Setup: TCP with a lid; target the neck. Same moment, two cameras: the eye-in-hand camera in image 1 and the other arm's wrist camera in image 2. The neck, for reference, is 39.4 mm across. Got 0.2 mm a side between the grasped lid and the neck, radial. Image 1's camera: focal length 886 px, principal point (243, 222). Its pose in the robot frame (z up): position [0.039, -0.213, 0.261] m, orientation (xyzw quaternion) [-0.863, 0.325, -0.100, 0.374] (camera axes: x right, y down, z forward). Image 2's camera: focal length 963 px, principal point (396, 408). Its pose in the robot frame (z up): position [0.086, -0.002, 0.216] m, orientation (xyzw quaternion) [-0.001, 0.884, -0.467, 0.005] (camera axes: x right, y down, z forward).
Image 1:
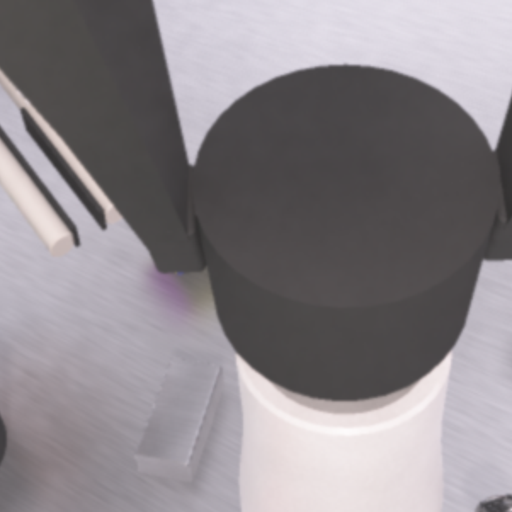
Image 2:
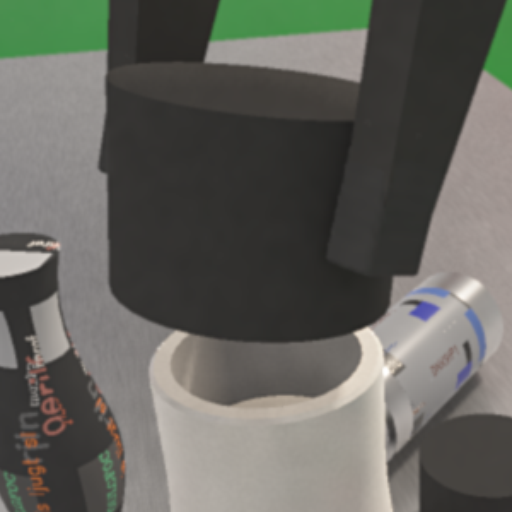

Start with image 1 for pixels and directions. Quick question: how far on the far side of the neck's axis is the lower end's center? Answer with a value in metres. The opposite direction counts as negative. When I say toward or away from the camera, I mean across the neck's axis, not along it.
0.0018
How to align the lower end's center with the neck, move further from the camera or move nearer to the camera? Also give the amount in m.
0.0018 m nearer
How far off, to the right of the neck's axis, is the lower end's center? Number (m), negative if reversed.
-0.0005
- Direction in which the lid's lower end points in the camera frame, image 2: [-0.11, 0.89, 0.44]
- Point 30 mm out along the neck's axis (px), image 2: (250, 184)
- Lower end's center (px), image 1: (340, 283)
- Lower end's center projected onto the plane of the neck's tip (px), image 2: (260, 359)
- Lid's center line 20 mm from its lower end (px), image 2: (259, 163)
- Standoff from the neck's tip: 0.0132 m
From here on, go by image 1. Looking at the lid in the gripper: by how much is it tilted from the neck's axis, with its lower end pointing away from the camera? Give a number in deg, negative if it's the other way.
10.6
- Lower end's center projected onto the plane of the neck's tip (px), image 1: (339, 330)
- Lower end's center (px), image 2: (253, 288)
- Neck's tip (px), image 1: (342, 338)
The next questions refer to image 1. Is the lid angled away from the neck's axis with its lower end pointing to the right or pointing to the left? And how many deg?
0.6 degrees left
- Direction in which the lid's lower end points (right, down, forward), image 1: [0.07, 0.57, 0.82]
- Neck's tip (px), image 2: (267, 354)
